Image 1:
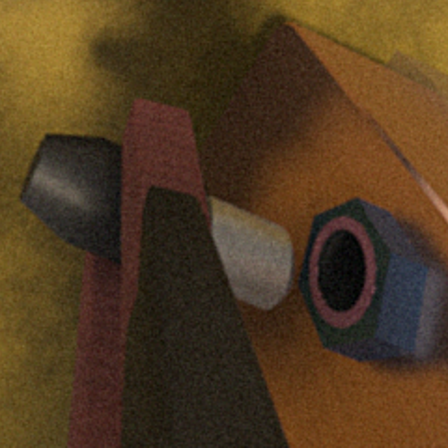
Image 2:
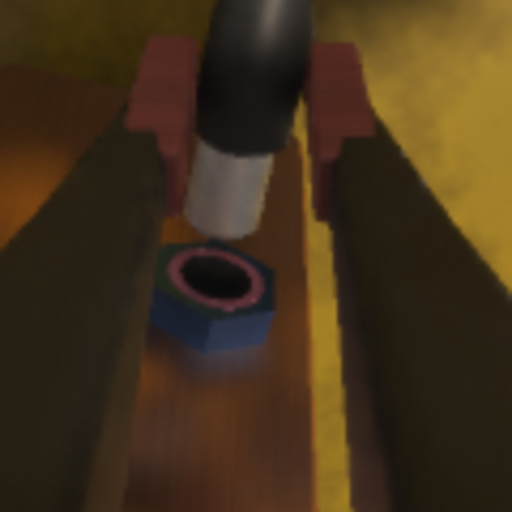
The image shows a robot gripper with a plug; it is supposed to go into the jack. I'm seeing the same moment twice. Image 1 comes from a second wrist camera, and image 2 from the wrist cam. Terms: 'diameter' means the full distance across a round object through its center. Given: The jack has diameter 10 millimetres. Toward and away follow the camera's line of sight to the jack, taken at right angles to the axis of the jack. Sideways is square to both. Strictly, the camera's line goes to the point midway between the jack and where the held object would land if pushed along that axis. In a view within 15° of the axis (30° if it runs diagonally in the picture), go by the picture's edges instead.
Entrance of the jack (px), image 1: (340, 269)
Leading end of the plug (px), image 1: (280, 269)
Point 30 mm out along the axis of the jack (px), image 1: (149, 190)
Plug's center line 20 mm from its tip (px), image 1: (143, 212)
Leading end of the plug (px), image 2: (218, 226)
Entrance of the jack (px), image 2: (216, 277)
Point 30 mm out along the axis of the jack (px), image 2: (270, 85)
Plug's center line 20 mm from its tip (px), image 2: (249, 86)
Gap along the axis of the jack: 10 mm
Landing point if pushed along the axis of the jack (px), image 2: (202, 284)
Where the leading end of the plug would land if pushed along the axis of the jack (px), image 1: (341, 294)

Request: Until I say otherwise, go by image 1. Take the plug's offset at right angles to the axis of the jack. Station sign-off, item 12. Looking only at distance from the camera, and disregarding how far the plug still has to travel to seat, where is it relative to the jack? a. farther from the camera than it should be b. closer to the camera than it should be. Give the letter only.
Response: b

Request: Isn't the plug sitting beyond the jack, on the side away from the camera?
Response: No

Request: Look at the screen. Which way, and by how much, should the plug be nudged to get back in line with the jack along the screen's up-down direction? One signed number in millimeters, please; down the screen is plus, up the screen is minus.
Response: -3 mm

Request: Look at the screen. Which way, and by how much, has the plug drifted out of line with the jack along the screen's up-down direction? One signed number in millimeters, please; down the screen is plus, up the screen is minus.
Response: +3 mm

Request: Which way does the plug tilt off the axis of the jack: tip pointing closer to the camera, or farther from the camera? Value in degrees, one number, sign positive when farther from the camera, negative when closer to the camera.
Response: -5

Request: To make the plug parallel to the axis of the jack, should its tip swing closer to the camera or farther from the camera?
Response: Farther

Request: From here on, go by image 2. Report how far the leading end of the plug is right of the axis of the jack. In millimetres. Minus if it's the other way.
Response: -1

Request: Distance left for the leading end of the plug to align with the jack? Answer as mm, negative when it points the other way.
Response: -1
